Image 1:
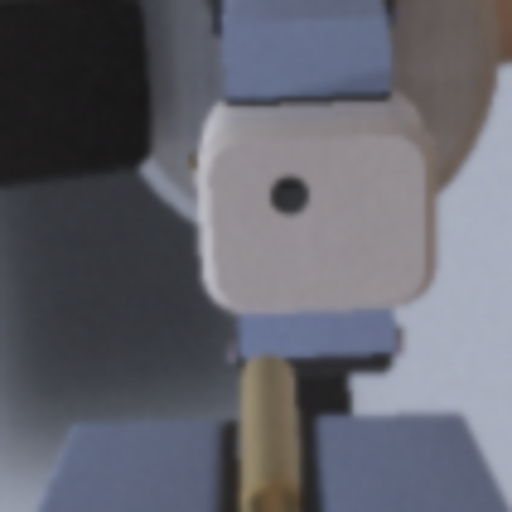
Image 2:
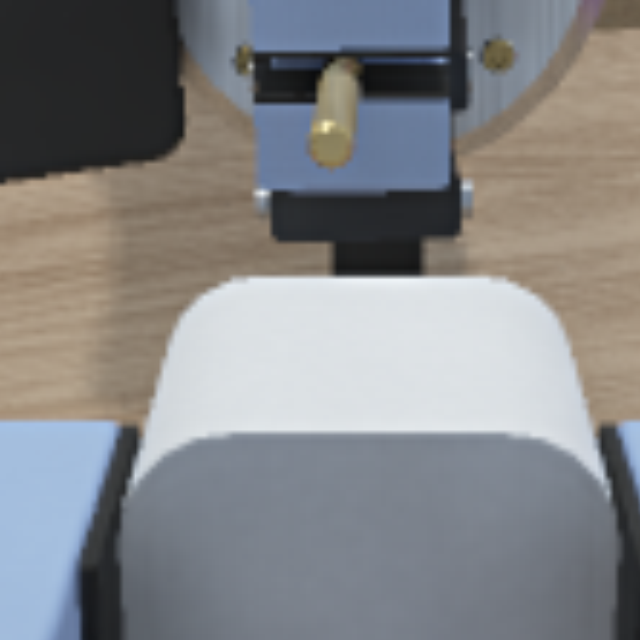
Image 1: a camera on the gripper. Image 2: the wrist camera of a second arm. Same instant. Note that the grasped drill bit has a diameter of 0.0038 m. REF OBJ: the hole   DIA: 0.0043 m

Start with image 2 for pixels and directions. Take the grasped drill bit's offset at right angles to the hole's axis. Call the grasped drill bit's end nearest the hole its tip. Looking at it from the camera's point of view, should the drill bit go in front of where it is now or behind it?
behind
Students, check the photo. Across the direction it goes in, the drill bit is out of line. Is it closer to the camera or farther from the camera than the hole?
Closer
